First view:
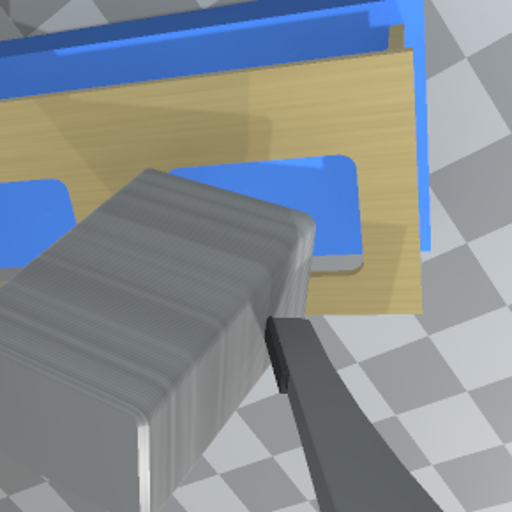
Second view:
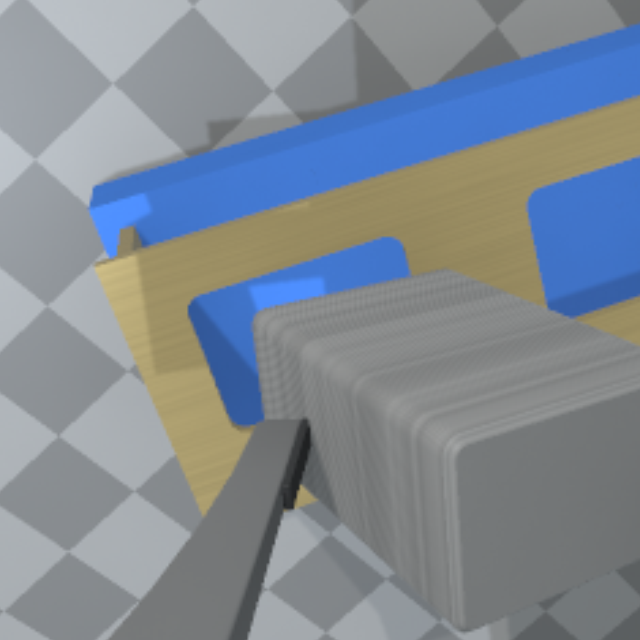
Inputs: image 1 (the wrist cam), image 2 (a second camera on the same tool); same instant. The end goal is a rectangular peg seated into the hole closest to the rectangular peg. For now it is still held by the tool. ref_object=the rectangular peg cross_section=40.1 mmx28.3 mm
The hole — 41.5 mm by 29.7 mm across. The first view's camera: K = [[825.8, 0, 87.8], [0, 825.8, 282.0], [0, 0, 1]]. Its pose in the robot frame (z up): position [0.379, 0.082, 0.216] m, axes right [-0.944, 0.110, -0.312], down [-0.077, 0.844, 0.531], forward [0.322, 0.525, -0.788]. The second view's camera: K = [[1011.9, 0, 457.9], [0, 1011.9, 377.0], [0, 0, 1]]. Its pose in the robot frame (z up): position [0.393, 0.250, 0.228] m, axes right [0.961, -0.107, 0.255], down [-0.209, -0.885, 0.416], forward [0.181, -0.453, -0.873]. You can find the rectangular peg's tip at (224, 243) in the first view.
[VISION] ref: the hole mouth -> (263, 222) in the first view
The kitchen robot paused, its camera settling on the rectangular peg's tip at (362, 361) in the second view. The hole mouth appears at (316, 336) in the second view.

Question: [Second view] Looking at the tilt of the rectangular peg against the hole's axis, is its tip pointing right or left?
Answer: Left
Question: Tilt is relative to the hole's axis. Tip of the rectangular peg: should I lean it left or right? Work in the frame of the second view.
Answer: Right.
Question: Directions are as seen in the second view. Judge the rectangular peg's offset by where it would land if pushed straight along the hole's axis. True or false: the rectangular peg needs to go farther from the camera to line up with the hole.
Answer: False
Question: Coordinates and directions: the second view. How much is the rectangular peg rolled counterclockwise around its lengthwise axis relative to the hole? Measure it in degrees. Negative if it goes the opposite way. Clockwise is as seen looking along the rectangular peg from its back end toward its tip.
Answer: -12
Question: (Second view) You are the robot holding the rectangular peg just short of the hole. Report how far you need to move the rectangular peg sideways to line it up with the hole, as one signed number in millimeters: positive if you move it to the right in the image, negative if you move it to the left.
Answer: -6.3 mm
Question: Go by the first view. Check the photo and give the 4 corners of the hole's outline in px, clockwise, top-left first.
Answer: (163, 169), (355, 153), (364, 275), (185, 280)
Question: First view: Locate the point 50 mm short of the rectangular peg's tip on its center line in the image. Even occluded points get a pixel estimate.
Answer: (90, 381)
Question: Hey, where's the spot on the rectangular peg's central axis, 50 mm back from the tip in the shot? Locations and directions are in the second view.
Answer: (523, 461)
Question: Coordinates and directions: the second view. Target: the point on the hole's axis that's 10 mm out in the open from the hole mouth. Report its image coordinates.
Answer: (323, 357)
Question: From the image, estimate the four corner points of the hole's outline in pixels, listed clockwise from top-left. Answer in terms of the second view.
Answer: (181, 300), (400, 231), (437, 369), (235, 436)
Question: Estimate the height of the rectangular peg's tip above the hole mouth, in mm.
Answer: 12.4 mm
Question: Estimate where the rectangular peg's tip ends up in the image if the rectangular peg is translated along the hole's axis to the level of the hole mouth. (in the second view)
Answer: (351, 334)
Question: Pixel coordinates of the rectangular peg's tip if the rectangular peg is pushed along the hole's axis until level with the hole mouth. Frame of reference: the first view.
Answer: (234, 216)
